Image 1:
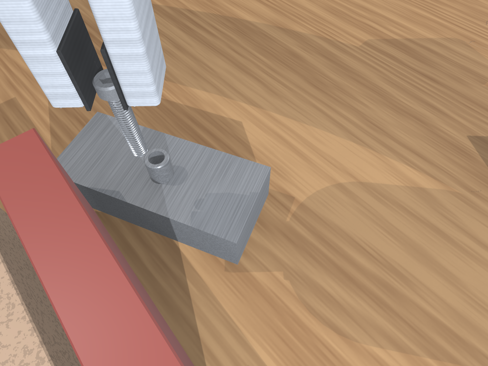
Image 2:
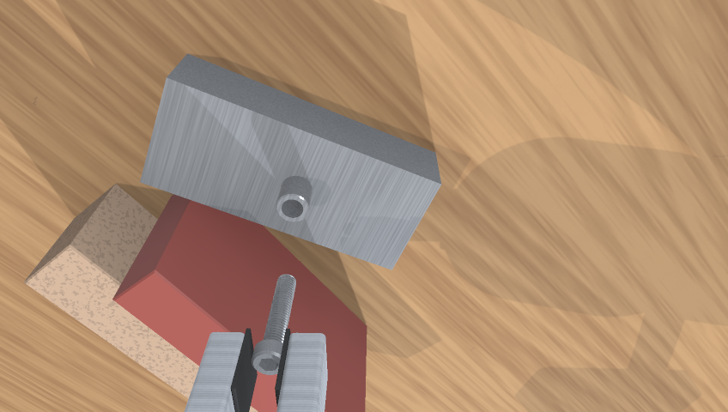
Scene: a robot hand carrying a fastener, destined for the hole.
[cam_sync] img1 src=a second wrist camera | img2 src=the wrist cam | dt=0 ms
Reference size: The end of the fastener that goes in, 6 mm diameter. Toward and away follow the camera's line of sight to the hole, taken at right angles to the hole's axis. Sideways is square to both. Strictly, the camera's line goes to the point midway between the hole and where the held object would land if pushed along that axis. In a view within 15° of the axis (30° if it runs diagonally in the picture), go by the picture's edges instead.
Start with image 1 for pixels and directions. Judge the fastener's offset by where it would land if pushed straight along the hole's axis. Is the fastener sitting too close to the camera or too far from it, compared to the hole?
Too close
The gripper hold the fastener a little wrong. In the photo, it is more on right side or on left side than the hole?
Left side
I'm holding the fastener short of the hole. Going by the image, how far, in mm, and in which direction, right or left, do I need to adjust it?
5 mm, right
